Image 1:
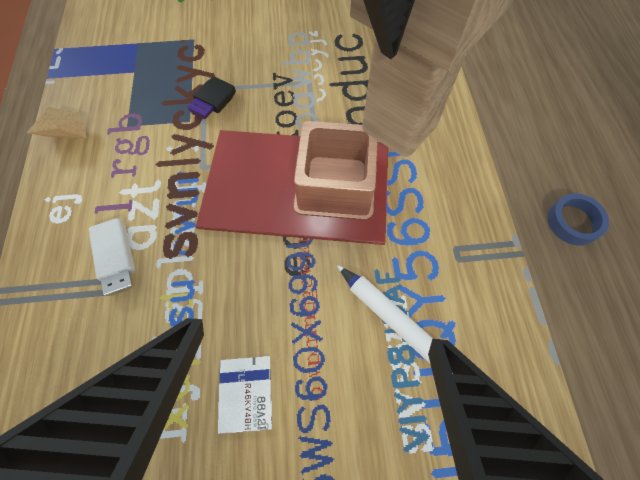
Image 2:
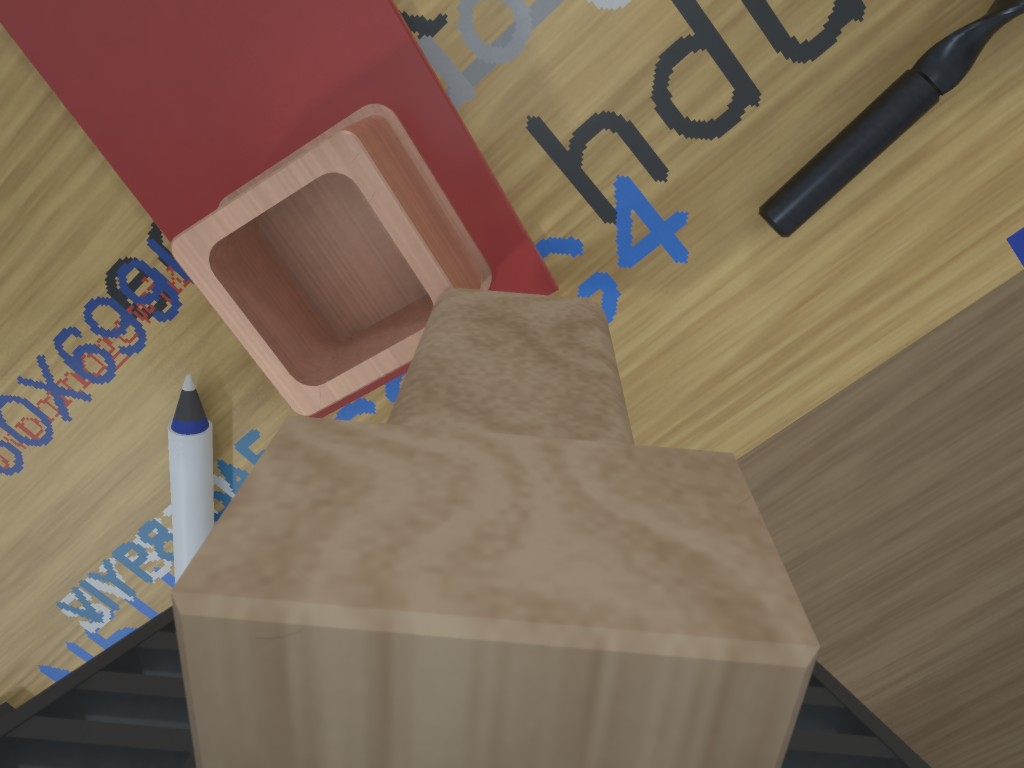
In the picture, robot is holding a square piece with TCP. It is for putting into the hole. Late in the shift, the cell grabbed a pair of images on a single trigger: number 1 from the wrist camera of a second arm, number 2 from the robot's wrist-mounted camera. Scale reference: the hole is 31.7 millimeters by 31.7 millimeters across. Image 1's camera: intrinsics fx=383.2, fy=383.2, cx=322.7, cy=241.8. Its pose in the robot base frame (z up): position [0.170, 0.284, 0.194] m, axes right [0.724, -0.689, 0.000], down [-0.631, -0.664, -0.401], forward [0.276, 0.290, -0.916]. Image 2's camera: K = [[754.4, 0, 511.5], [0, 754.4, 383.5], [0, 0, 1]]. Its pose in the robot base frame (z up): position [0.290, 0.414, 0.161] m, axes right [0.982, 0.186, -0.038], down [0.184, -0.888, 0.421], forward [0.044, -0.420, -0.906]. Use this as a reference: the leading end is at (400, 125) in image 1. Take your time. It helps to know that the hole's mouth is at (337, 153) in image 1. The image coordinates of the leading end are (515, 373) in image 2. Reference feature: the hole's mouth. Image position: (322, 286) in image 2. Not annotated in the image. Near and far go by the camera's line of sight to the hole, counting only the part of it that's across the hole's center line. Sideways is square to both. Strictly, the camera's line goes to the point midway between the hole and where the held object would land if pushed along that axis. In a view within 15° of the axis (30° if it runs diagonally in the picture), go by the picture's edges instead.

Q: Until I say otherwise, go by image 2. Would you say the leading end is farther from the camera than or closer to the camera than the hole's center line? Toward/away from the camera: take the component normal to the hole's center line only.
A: Farther
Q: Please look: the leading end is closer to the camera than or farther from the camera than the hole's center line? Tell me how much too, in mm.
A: 1.2 mm farther
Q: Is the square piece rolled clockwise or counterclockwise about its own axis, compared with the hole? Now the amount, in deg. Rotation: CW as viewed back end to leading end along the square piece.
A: 35 degrees clockwise
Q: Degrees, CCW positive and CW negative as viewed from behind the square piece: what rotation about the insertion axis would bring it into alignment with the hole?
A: 35°
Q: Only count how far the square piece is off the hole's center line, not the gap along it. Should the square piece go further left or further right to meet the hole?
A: left
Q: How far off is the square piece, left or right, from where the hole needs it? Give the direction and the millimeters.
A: 38.5 mm right
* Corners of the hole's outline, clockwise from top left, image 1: (310, 127), (369, 131), (366, 182), (303, 177)
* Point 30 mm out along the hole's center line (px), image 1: (339, 112)
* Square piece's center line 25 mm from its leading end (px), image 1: (409, 89)
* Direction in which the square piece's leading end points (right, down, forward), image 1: [0.00, 0.40, 0.92]
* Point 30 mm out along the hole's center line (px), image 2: (267, 349)
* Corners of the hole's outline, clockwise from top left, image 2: (198, 254), (342, 161), (443, 317), (305, 394)
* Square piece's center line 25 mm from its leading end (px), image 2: (510, 438)
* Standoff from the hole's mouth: 0.1 mm
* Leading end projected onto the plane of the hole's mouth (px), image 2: (515, 372)
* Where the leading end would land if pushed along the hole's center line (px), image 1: (400, 125)
